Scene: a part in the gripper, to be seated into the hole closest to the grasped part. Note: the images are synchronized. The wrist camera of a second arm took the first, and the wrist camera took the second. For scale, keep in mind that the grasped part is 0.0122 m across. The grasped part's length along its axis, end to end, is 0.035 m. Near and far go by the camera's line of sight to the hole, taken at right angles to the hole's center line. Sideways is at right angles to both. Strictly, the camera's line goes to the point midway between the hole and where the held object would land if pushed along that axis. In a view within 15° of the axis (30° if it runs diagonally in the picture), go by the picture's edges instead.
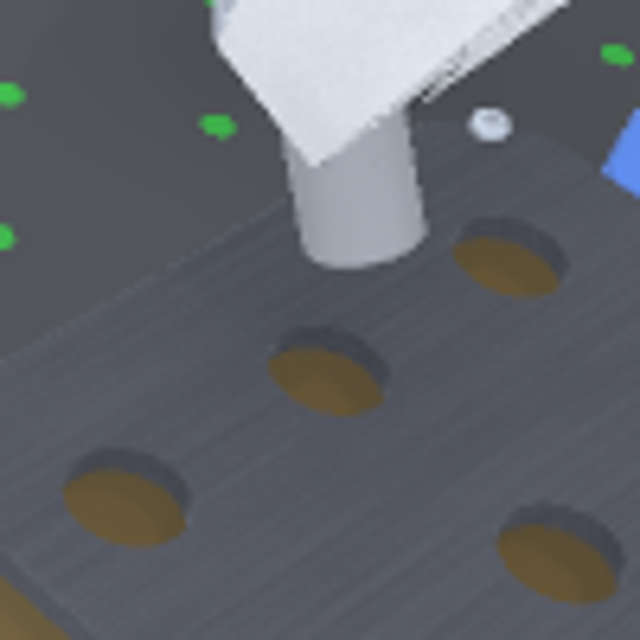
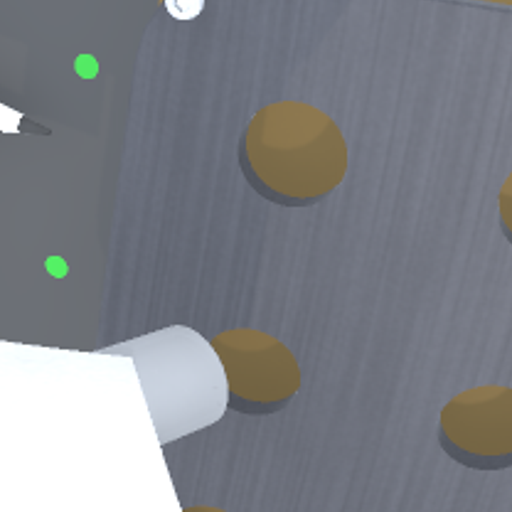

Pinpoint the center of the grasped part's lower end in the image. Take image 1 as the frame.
(364, 243)
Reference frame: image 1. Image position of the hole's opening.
(329, 369)
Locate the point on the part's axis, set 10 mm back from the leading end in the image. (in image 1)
(348, 153)
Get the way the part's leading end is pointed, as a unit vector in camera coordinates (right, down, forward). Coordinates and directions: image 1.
[0.25, 0.89, 0.37]
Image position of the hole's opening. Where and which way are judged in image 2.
(249, 372)
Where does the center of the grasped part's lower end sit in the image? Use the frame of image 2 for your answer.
(193, 374)
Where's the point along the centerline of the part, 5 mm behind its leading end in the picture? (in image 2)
(158, 387)
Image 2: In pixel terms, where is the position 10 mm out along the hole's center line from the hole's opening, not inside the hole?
(223, 413)
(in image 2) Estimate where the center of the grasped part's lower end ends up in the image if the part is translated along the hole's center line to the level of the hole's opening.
(227, 328)
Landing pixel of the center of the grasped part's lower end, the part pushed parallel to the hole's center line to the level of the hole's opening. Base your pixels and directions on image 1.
(336, 326)
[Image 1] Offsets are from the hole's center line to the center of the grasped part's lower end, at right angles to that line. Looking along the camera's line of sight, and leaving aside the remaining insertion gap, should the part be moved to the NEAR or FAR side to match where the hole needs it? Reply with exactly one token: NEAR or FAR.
NEAR
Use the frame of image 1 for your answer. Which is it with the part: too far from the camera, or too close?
Too far from the camera, 7 mm.
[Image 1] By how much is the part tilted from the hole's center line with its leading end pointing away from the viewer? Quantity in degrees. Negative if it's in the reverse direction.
-12.5
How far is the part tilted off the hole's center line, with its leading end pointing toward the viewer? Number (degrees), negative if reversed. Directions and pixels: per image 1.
+12.5
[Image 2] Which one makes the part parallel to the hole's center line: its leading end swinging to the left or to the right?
left
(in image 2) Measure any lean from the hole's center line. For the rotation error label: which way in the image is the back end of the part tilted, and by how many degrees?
Left, 26.2°
